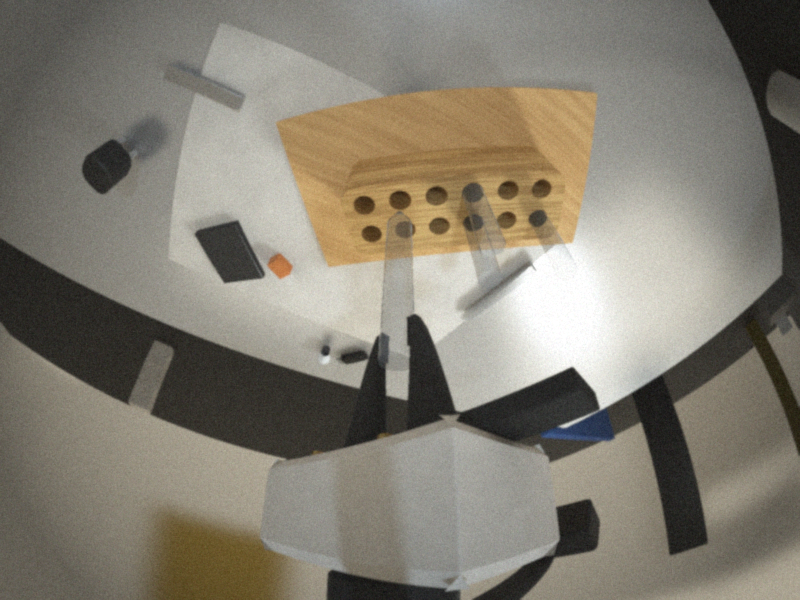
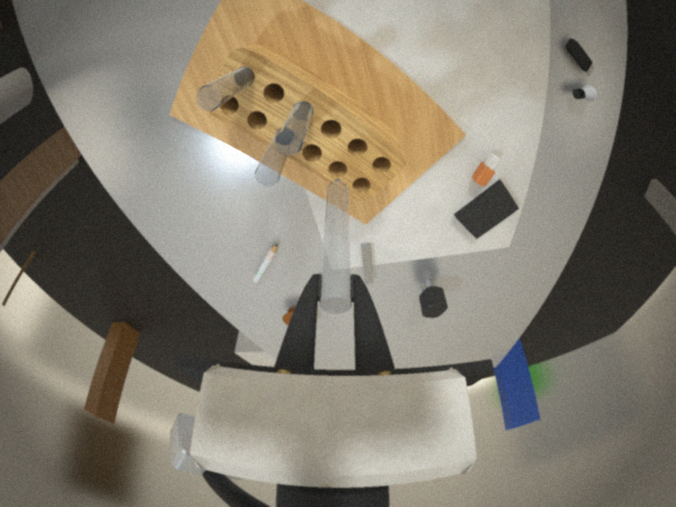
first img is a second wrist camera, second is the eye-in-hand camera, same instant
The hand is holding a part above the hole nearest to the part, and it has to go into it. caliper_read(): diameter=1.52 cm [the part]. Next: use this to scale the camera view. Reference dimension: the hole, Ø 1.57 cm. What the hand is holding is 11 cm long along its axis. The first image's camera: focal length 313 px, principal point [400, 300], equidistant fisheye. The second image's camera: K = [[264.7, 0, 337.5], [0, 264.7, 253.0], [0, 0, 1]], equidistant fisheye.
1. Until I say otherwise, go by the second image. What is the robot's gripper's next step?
It's lined up and straight, so push it straight in.
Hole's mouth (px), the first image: [400, 200]
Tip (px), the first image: [399, 213]
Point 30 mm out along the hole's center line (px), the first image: [399, 223]
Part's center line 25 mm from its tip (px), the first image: [399, 235]
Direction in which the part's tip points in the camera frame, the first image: [0.01, -0.74, 0.68]
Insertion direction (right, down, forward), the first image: [0.01, -0.74, 0.68]
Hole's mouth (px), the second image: [337, 169]
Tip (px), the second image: [337, 180]
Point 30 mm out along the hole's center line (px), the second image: [337, 189]
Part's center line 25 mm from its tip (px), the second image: [337, 199]
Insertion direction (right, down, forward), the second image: [0.01, -0.74, 0.68]
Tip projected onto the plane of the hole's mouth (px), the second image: [338, 169]
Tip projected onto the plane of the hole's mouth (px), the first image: [399, 200]
